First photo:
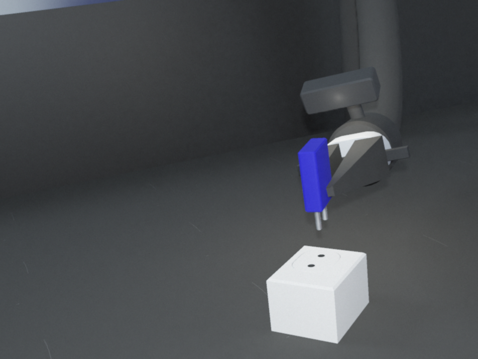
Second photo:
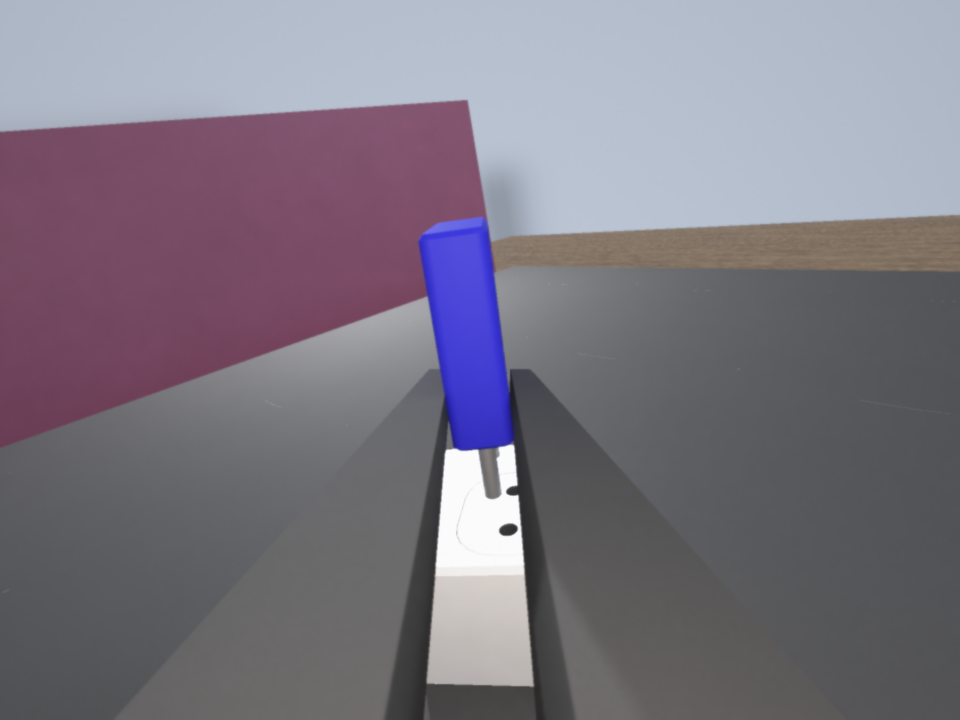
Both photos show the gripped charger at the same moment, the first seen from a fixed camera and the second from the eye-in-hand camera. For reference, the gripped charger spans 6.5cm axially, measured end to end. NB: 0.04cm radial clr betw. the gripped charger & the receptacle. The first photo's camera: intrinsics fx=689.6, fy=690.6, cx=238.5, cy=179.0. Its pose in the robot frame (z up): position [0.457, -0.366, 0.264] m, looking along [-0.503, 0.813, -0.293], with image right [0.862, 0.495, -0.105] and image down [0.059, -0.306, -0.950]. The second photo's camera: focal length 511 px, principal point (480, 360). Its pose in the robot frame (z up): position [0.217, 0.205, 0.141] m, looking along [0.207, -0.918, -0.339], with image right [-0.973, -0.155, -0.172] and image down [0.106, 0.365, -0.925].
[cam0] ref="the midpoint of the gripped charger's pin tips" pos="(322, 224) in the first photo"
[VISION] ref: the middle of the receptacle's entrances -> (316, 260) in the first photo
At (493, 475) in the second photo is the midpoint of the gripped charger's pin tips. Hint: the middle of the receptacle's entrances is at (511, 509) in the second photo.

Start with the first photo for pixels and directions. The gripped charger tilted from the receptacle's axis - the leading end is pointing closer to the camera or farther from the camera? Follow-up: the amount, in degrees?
1 degree farther

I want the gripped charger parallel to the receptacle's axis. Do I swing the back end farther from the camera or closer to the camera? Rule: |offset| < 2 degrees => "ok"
ok

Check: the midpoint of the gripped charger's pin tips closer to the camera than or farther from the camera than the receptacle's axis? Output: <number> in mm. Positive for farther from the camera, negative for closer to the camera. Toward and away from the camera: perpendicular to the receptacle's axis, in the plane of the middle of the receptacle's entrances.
15

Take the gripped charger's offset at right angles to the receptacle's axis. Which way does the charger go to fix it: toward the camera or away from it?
Toward the camera, 15 mm.

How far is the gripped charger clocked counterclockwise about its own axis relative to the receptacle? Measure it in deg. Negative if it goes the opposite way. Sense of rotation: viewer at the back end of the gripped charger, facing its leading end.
9

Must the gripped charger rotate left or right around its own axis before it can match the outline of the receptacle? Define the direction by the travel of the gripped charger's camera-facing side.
left

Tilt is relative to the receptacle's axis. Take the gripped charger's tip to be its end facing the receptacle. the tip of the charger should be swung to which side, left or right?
left

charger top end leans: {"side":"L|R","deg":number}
{"side":"L","deg":3}
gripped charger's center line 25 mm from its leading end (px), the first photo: (318, 194)
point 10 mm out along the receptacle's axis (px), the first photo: (315, 248)
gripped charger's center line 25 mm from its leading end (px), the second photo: (480, 387)
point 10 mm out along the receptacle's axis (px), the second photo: (506, 481)
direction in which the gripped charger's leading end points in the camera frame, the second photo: [0.14, 0.94, 0.31]
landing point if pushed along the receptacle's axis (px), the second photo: (506, 546)
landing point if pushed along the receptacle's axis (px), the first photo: (324, 252)
